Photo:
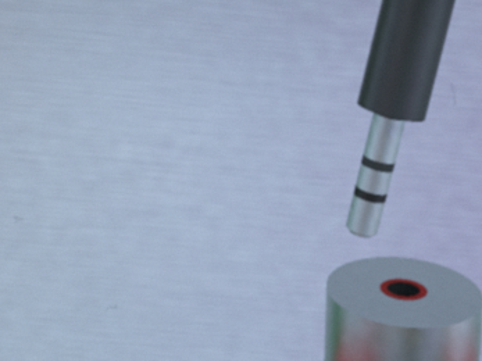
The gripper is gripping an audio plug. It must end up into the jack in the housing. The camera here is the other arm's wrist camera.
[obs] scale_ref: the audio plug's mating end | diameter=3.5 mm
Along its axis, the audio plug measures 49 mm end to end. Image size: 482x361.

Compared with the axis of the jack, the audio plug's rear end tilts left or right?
Right
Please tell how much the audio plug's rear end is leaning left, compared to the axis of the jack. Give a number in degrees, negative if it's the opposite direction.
-11
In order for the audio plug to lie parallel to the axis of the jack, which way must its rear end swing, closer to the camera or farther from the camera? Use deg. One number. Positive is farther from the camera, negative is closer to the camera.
-4
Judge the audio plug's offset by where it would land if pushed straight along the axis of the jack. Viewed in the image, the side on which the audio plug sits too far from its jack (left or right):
Left
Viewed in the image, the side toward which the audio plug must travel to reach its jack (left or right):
Right
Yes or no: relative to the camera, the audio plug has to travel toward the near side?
No
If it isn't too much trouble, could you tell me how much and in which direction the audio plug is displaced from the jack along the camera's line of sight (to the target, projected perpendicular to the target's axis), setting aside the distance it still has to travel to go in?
6 mm toward the camera
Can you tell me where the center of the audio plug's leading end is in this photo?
(360, 233)
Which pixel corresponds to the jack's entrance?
(403, 289)
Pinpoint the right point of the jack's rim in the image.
(420, 291)
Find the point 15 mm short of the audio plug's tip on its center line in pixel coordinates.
(393, 101)
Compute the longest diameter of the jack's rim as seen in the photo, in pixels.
34
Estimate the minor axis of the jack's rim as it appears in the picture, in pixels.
15
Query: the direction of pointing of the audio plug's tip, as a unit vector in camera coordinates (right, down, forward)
[-0.21, 0.97, 0.15]
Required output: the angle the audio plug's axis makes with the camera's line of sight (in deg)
71
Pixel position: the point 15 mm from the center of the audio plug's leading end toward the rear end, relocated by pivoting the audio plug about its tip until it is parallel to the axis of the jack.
(365, 99)
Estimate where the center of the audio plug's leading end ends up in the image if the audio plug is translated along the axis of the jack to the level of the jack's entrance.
(357, 310)
